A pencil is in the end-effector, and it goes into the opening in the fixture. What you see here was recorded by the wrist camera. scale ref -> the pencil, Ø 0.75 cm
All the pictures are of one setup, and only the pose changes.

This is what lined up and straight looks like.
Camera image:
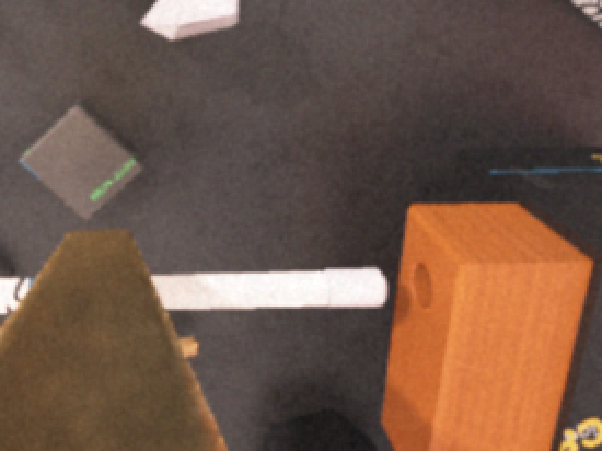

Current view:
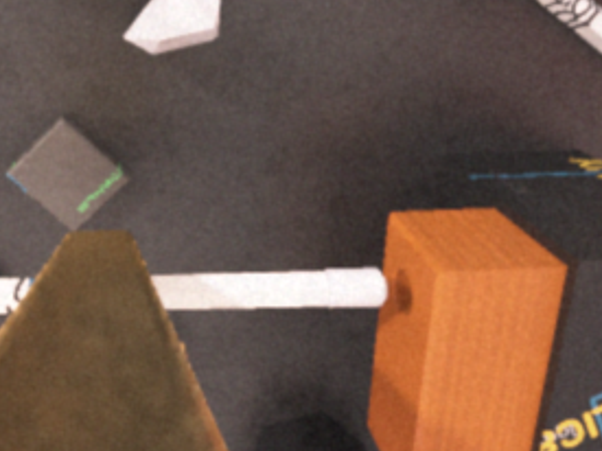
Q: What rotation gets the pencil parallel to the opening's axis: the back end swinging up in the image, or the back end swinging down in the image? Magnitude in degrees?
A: down, 1.1°

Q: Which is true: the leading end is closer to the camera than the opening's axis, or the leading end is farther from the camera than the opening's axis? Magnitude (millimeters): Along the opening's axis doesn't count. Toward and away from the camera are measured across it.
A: closer, 3.0 mm

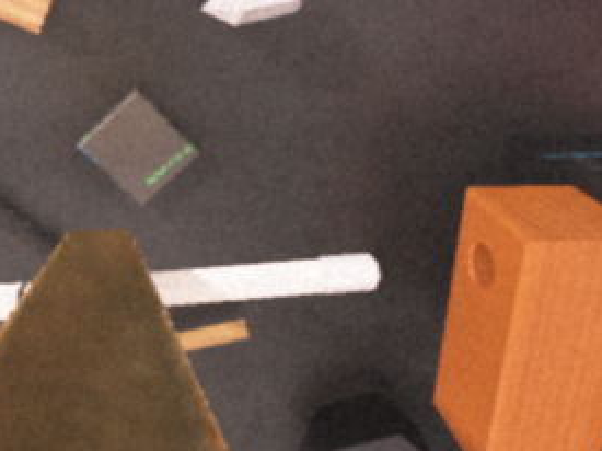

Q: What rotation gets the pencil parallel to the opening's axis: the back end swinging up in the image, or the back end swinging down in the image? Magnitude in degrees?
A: up, 3.1°

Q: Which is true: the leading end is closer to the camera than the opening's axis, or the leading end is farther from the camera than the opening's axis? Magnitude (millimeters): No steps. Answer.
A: farther, 2.9 mm

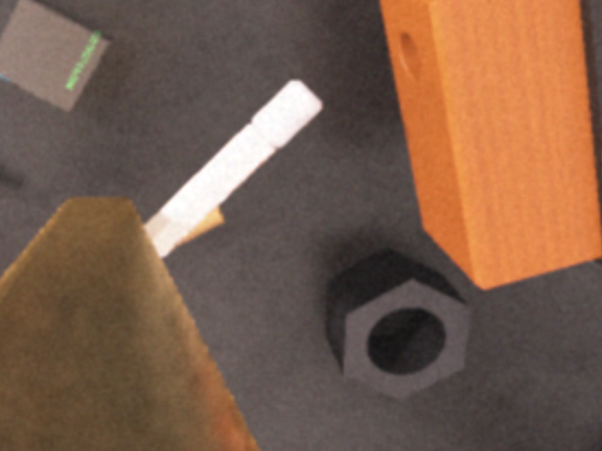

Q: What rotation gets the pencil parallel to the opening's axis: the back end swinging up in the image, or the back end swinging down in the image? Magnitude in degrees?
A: up, 27.9°

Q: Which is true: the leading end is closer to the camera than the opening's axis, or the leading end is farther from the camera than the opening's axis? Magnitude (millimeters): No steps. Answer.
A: closer, 3.9 mm

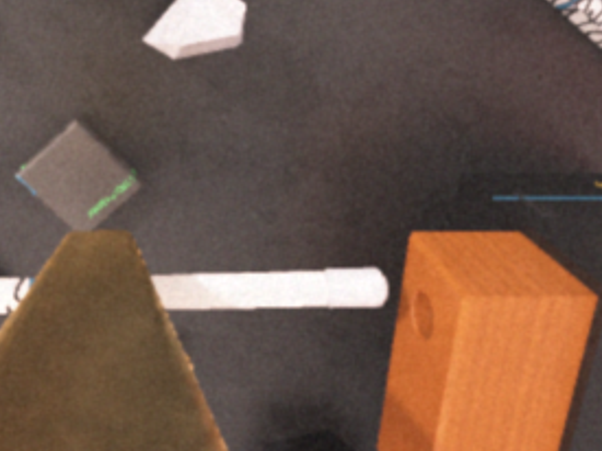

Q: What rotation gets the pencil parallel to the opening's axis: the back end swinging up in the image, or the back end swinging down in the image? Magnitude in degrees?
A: up, 1.1°

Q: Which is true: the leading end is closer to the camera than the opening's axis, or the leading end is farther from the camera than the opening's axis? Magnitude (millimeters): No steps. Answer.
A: farther, 0.4 mm

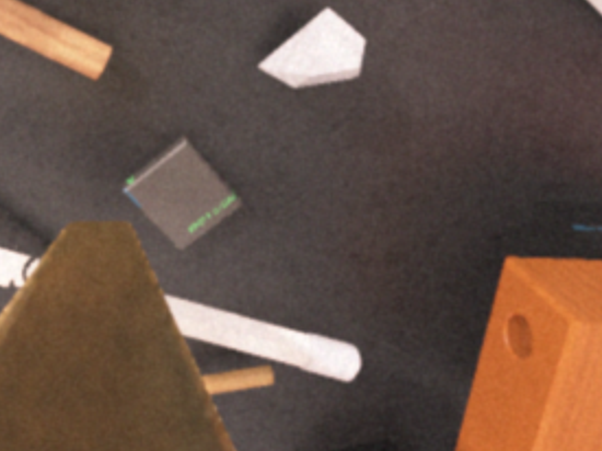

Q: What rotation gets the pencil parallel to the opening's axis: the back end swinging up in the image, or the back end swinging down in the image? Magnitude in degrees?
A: down, 12.5°

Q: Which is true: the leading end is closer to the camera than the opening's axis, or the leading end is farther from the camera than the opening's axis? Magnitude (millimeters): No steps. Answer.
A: farther, 5.0 mm

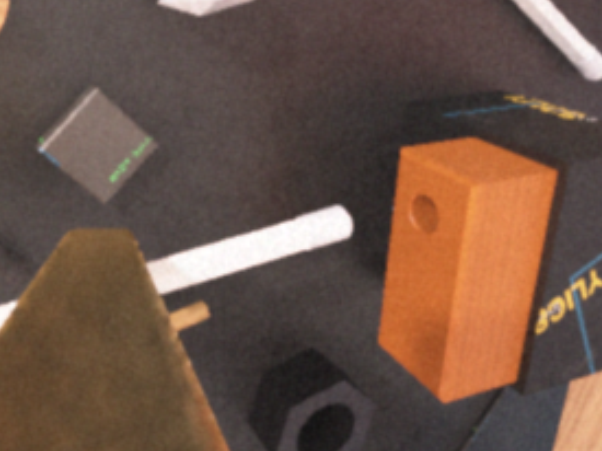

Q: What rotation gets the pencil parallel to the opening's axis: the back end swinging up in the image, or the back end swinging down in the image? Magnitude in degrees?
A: up, 5.3°

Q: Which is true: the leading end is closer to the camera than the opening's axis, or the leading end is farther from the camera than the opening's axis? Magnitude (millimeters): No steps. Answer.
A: farther, 0.3 mm

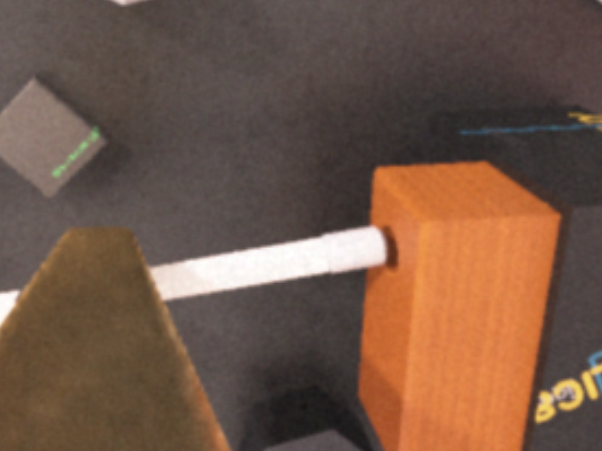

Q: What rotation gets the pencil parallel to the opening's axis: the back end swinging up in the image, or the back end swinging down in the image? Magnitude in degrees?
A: up, 6.8°

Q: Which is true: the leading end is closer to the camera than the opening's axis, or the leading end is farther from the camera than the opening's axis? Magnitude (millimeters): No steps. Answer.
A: farther, 1.3 mm
